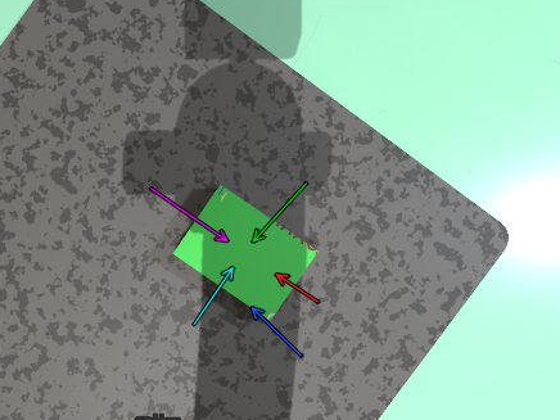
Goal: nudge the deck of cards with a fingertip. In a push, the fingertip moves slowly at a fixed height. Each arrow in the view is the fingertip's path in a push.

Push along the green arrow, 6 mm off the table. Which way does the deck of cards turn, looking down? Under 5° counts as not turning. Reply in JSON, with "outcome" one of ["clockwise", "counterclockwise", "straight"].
{"outcome": "straight"}
